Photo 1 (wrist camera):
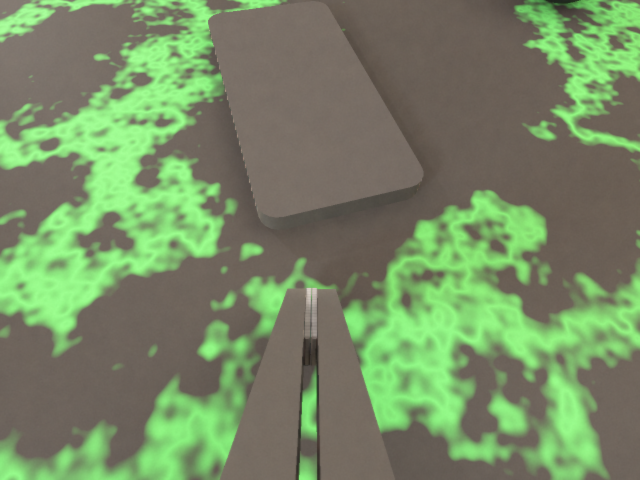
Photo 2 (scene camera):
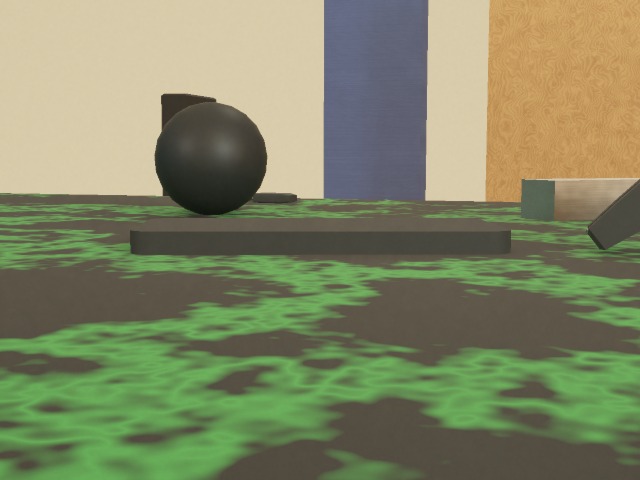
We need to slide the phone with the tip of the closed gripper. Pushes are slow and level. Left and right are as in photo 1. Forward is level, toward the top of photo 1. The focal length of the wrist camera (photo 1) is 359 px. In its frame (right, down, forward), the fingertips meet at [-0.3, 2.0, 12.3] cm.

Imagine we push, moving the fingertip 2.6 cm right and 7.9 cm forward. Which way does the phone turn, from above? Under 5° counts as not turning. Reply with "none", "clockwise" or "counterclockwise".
counterclockwise
